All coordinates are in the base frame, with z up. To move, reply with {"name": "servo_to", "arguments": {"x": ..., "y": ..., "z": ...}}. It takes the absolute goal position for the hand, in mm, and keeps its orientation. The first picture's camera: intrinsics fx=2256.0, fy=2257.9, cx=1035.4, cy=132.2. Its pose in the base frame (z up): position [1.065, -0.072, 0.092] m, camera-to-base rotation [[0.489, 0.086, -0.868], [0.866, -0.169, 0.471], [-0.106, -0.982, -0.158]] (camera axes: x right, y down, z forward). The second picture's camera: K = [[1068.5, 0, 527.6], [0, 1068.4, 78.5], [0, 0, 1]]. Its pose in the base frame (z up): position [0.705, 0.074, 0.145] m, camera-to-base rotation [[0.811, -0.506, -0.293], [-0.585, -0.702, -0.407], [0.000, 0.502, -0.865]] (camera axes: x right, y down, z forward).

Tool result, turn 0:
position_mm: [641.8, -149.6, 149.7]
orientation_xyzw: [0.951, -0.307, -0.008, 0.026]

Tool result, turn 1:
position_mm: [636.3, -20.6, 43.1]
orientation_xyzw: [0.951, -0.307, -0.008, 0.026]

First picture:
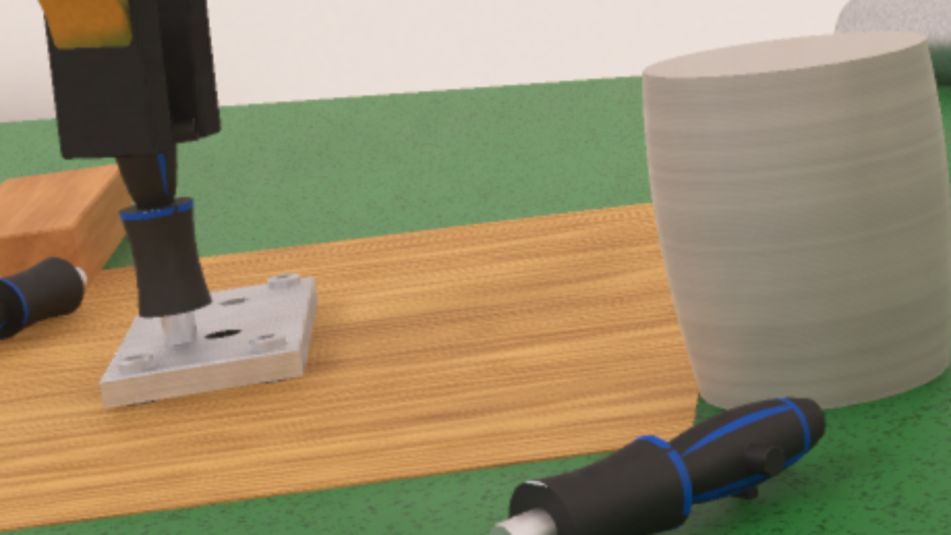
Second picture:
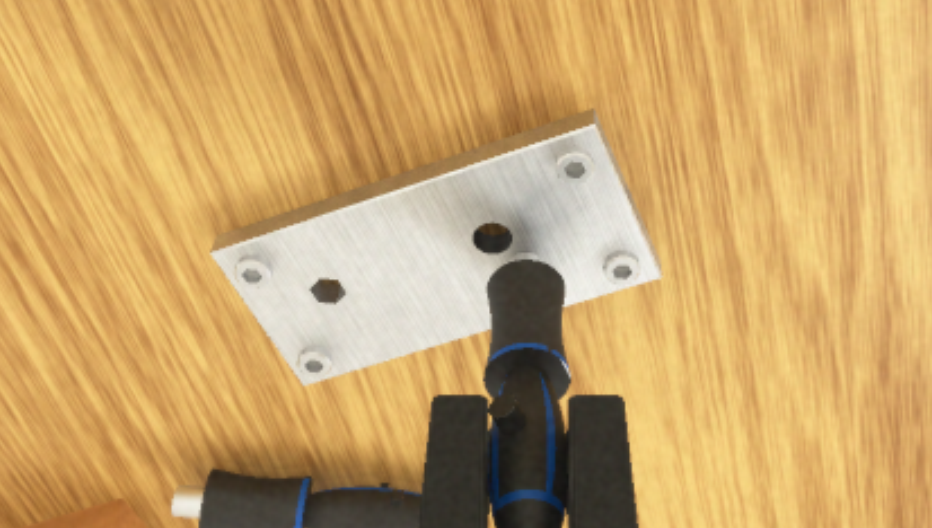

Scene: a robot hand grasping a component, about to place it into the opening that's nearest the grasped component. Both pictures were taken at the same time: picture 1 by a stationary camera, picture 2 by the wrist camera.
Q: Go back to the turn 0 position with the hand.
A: {"name": "servo_to", "arguments": {"x": 641.8, "y": -149.6, "z": 149.7}}
